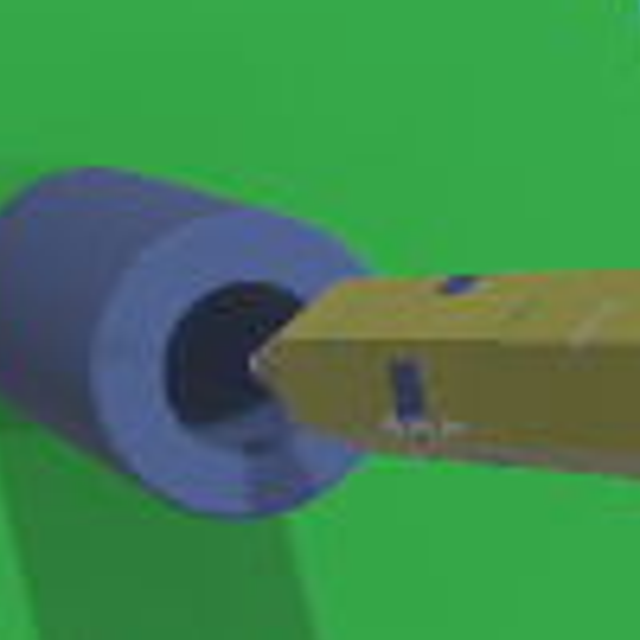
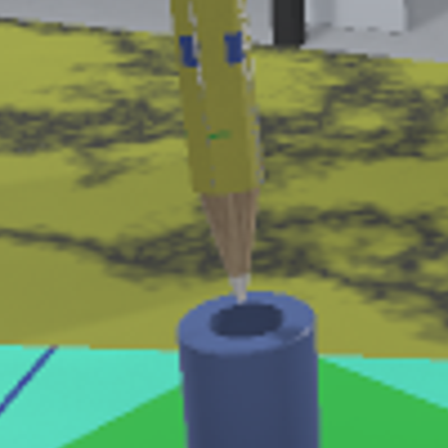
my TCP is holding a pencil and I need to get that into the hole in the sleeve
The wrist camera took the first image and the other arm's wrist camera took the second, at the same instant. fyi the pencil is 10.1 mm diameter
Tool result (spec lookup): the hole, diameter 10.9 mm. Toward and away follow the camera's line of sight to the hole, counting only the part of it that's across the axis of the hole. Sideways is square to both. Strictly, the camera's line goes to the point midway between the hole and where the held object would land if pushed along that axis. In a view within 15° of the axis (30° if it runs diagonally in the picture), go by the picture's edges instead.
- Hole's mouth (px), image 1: (248,367)
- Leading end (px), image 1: (256,364)
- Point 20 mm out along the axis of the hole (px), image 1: (352,412)
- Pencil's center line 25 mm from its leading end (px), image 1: (401,368)
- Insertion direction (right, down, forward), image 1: [-0.49, -0.12, 0.86]
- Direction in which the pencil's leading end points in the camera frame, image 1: [-0.51, 0.00, 0.86]
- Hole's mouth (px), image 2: (247,320)
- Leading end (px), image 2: (241,301)
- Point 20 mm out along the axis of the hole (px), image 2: (238,191)
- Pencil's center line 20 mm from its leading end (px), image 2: (226,167)
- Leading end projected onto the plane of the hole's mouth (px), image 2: (242,319)
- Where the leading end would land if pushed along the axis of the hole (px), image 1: (242,358)
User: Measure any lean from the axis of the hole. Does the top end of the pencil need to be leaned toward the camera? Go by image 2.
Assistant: Yes
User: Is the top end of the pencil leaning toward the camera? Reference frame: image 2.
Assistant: No
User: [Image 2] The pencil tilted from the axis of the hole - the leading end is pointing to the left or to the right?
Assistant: Right
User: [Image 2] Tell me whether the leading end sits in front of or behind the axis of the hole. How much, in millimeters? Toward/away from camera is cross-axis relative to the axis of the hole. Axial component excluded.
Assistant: 0.3 mm behind
